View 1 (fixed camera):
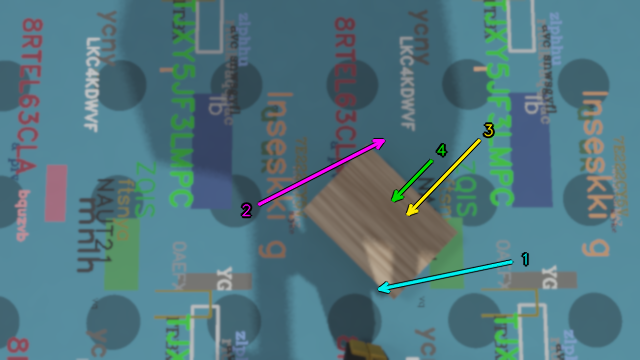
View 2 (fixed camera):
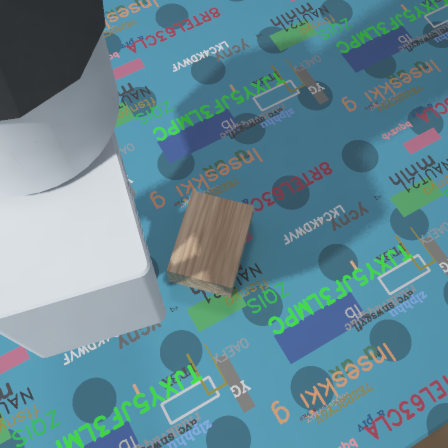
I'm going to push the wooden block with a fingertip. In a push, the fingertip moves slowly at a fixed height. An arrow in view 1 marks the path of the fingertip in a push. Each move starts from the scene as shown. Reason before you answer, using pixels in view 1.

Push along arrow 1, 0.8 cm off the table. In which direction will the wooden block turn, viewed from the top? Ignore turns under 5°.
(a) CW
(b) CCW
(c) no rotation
Center of mass: (376, 220)
Path: (511, 261) to (379, 289)
Looking along the push, its line passes 3.0 cm left of the center of mass.
Pushing on the left turns it clockwise.
Answer: a

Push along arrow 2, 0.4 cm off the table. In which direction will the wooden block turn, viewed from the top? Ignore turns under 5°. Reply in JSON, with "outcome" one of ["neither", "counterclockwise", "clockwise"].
Center of mass: (376, 220)
Path: (259, 204) to (382, 140)
Looking along the push, its line passes 3.1 cm left of the center of mass.
Pushing on the left turns it clockwise.
Answer: {"outcome": "clockwise"}
